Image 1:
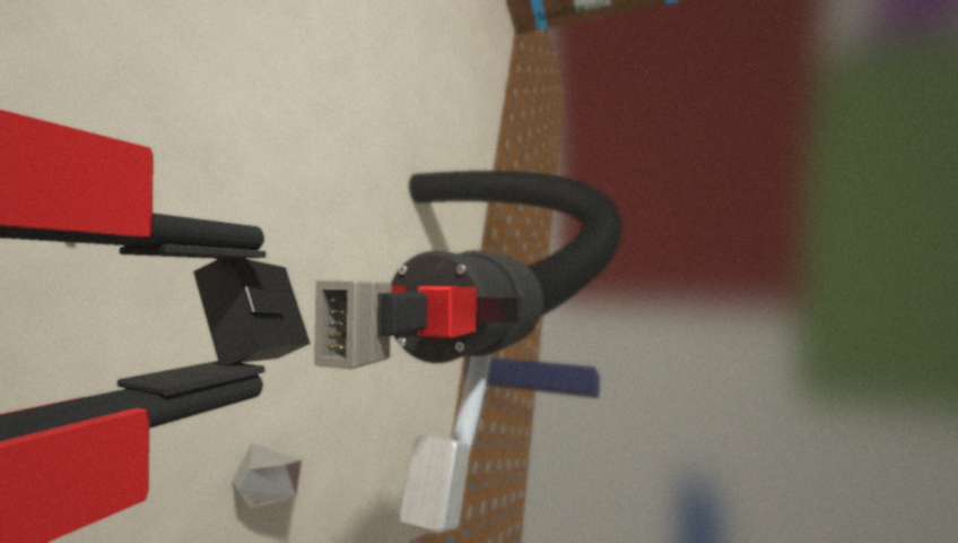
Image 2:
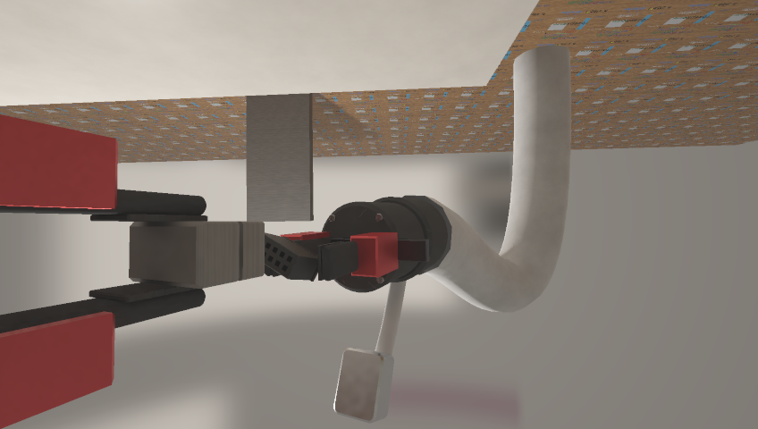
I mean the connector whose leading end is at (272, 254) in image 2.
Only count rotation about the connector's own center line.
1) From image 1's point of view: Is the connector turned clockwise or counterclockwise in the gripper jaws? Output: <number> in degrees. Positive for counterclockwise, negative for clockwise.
24.3
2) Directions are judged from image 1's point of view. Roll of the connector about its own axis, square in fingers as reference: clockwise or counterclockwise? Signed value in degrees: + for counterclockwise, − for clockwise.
24.3
